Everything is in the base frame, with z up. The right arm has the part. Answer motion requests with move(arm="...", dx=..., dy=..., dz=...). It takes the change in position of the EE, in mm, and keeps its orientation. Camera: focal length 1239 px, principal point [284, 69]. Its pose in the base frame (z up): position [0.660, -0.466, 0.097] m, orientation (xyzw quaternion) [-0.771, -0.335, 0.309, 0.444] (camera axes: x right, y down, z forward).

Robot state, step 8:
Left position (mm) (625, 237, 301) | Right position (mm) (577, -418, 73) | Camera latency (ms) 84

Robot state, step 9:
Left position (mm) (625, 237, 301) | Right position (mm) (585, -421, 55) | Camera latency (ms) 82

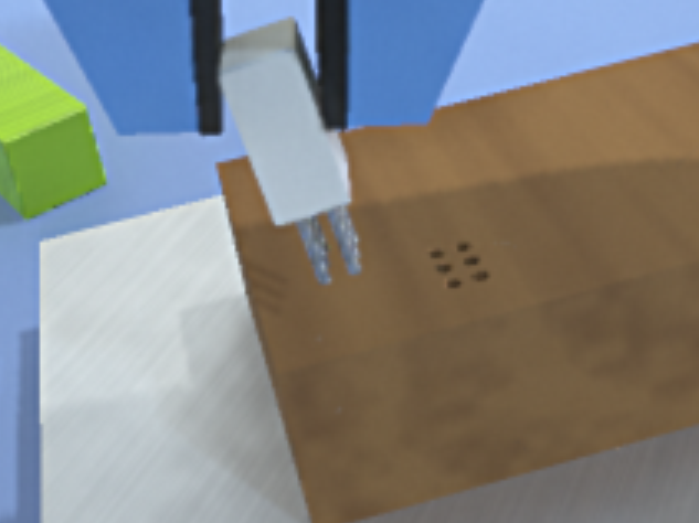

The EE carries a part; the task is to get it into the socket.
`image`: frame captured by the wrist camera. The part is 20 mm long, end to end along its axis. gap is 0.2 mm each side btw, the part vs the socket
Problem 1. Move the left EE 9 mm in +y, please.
move(arm="left", dx=0, dy=9, dz=0)
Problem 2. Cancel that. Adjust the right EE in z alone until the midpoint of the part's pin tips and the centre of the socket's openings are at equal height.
move(arm="right", dx=0, dy=0, dz=-9)
